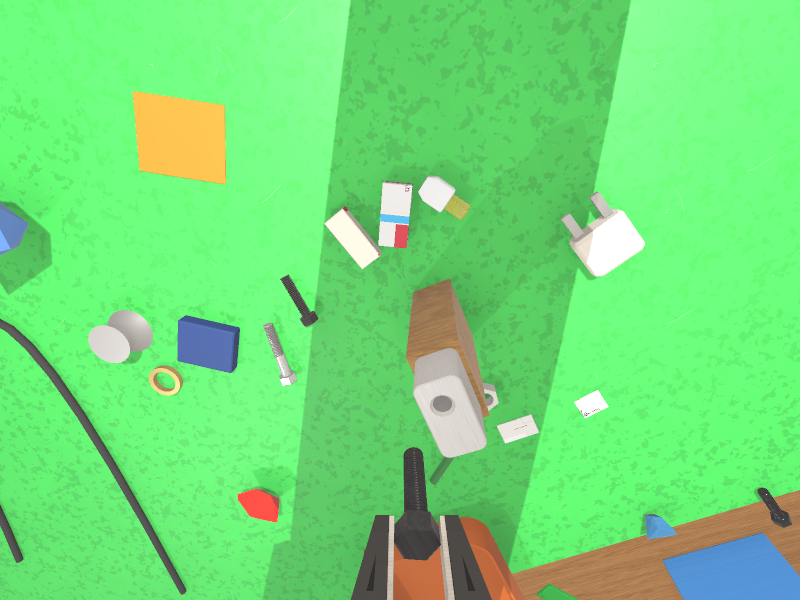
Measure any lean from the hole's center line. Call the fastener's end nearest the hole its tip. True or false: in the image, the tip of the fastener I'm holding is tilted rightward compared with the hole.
False

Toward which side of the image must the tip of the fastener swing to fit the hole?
Right

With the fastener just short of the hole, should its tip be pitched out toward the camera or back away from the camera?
Out toward the camera

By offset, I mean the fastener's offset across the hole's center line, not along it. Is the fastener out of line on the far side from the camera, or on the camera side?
On the camera side, 4.9 mm.

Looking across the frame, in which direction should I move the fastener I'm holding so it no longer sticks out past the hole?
To the right.

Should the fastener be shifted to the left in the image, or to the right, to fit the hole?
It should be shifted to the right.
